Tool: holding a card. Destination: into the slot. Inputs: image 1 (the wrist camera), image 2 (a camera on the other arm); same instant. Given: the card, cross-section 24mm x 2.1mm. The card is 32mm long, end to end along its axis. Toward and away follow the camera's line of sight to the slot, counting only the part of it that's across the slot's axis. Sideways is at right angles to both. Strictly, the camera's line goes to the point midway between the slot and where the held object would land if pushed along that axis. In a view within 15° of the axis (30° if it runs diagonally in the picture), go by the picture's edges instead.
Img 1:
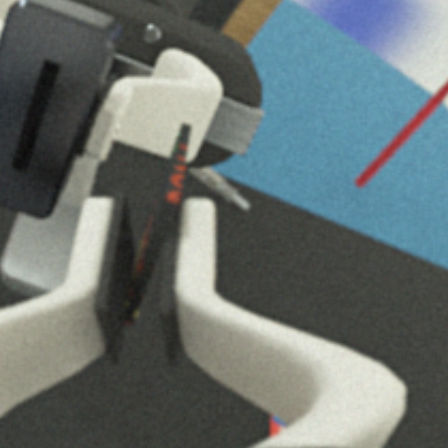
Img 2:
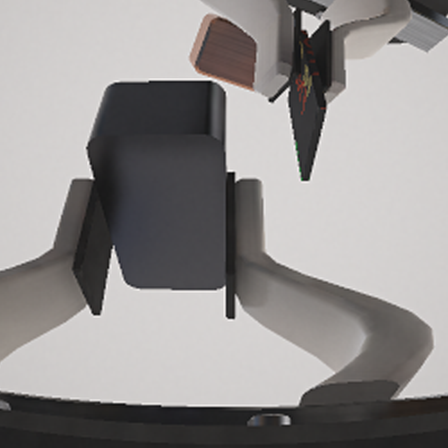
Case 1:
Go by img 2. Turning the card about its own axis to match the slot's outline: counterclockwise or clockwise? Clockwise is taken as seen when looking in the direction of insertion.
clockwise

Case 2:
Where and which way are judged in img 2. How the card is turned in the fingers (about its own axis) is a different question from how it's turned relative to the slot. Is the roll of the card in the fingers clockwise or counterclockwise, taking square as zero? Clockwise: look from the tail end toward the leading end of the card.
clockwise

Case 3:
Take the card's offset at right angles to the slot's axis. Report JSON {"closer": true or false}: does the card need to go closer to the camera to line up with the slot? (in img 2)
{"closer": true}

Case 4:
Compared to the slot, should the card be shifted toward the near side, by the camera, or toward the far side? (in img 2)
Toward the near side, 3.2 mm.

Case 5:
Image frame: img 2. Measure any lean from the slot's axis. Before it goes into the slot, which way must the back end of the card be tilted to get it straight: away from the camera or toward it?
The back end must be tilted 3° away from the camera.

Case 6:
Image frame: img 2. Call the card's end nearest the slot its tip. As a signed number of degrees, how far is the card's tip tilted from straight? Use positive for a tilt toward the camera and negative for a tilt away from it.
-3°

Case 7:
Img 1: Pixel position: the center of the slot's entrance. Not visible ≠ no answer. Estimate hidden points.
(34, 117)

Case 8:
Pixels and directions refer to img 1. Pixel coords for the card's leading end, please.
(167, 177)

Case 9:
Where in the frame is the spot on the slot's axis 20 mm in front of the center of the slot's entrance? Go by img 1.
(5, 151)

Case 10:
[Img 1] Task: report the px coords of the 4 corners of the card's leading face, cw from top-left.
(182, 121), (192, 125), (154, 228), (144, 225)

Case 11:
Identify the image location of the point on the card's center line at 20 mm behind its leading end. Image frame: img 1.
(155, 227)

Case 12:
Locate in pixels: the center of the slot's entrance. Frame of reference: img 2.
(178, 168)

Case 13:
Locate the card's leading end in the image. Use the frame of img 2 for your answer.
(313, 147)

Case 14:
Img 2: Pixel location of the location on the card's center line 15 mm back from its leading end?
(305, 105)

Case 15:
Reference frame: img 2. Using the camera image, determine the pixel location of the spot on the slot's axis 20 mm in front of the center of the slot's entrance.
(185, 110)

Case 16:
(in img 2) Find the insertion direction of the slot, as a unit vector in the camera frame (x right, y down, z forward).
[0.00, 0.72, -0.70]

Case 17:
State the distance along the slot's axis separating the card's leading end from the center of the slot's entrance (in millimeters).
9.0

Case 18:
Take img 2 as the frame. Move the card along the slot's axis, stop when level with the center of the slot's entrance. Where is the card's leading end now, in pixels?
(318, 174)

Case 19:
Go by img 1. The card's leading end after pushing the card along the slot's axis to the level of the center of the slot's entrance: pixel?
(169, 160)

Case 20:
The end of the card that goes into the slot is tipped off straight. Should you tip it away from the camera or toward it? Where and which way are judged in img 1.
away
